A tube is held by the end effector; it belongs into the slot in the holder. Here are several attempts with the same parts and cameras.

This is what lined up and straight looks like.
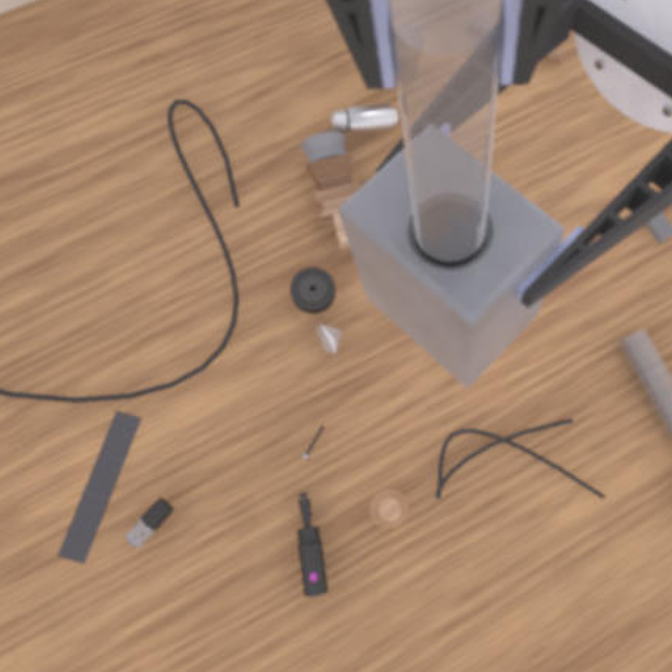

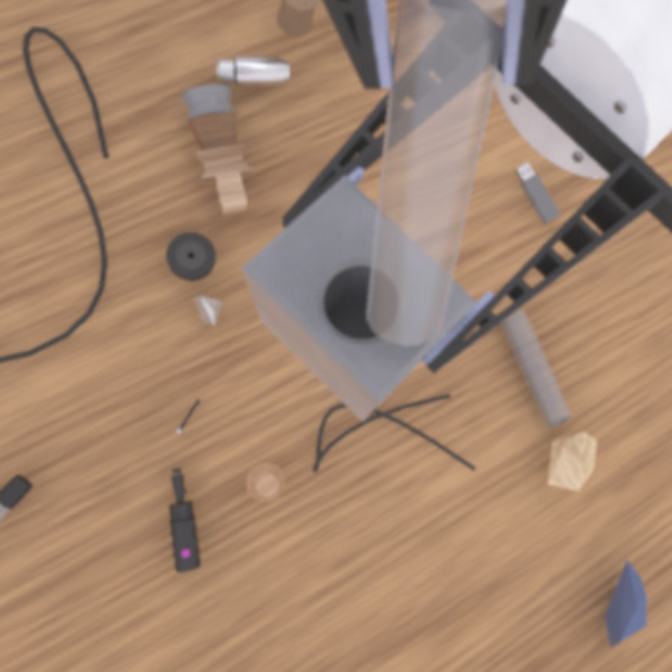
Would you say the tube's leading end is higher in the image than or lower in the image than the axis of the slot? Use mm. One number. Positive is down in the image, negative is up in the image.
+7.6
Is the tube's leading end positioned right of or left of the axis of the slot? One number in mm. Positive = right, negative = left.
+11.6
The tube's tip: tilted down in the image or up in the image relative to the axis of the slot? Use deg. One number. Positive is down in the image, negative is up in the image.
+31.6
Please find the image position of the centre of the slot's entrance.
(361, 300)
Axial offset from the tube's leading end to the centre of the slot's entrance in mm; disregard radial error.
Hard to tell from nearly end-on: about 0 to 19 mm. A side view would settle it.

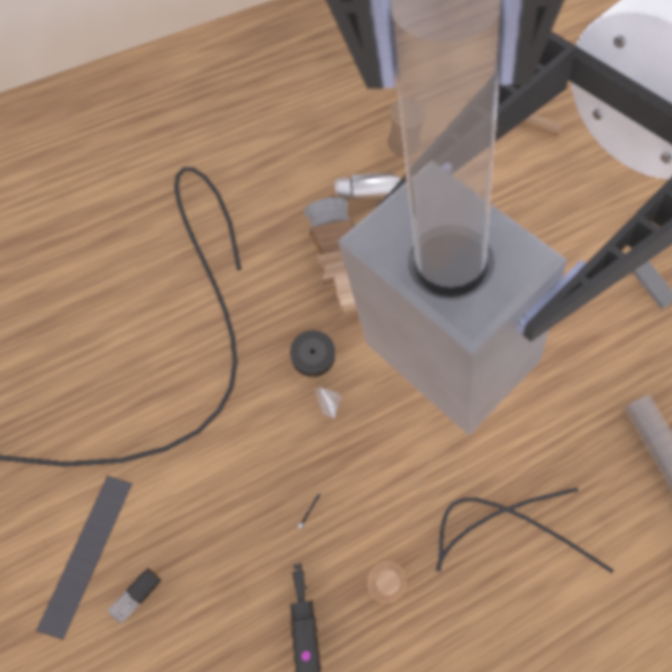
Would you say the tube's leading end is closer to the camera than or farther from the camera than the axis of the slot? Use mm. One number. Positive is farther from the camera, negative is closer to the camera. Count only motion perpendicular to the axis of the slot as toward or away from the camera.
+0.2
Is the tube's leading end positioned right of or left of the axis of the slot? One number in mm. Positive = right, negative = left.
0.0
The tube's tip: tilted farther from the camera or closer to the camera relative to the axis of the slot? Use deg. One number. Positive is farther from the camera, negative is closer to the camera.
0.0
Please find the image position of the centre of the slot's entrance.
(451, 261)
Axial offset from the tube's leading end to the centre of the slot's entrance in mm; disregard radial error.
2.1 mm

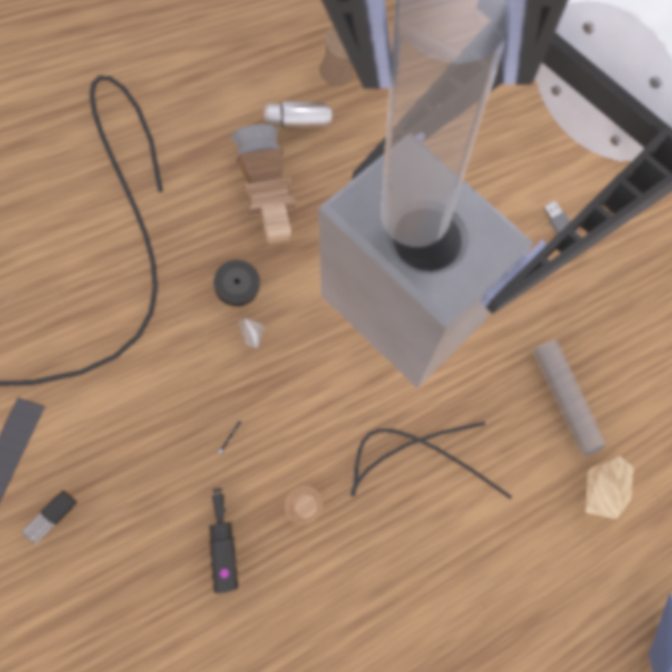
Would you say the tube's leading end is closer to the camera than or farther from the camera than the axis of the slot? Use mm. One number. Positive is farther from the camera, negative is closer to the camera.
+0.7
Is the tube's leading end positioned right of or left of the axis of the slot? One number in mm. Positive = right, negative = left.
-5.7
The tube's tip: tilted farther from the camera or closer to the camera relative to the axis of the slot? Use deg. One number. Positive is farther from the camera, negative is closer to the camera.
+4.3
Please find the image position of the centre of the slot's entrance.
(428, 236)
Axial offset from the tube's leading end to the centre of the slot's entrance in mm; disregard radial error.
10.7 mm

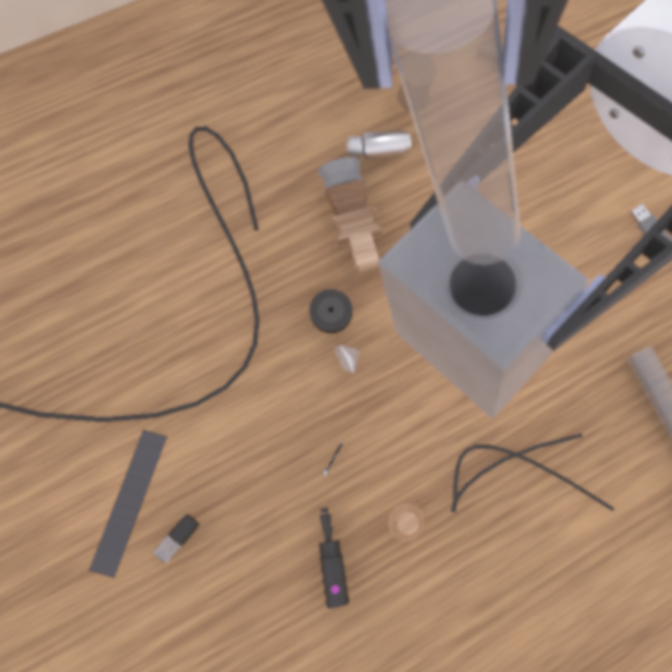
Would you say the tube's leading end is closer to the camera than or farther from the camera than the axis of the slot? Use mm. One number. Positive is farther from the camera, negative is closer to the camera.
+5.9
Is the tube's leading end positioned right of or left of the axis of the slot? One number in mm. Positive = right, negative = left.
-0.7
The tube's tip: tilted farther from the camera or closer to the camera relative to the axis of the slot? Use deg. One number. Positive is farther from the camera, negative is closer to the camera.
-0.4
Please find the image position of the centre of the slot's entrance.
(482, 282)
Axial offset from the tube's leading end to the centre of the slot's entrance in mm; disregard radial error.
24.6 mm

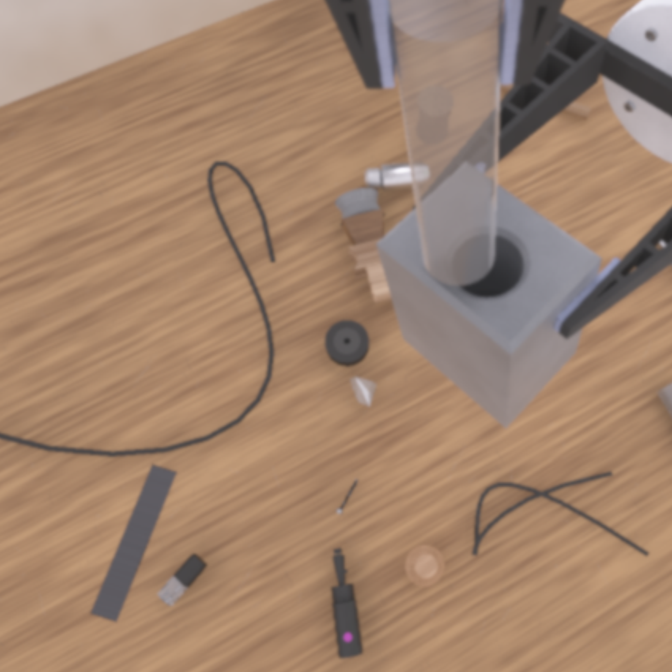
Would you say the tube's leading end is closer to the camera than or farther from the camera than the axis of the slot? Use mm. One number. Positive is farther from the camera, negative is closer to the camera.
-1.2
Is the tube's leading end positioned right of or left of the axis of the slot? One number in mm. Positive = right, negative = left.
-8.7
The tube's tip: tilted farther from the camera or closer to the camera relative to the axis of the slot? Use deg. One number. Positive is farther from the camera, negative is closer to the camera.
-1.4
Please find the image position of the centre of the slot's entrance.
(487, 262)
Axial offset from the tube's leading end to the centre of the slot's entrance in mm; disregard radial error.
7.0 mm

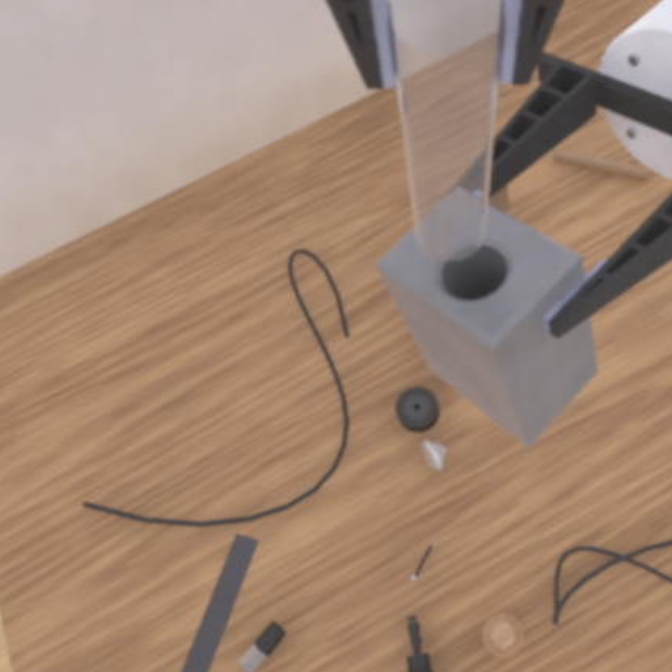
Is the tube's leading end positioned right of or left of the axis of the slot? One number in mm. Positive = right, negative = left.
-2.7
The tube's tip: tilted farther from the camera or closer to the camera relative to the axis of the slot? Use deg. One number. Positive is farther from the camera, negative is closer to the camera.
+16.8
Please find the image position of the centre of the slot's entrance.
(472, 268)
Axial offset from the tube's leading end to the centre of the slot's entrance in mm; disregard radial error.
21.5 mm

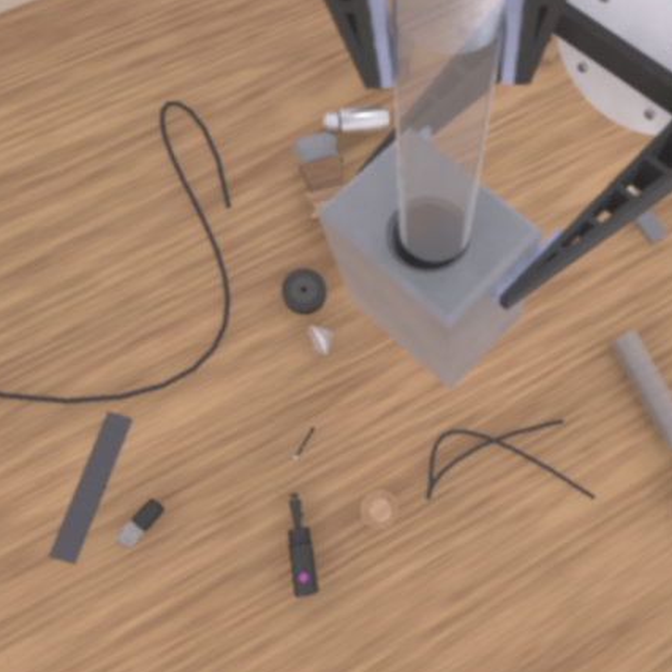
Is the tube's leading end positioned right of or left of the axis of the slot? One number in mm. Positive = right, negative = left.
+2.1
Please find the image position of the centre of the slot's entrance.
(428, 233)
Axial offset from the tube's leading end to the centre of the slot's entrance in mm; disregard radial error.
1.6 mm
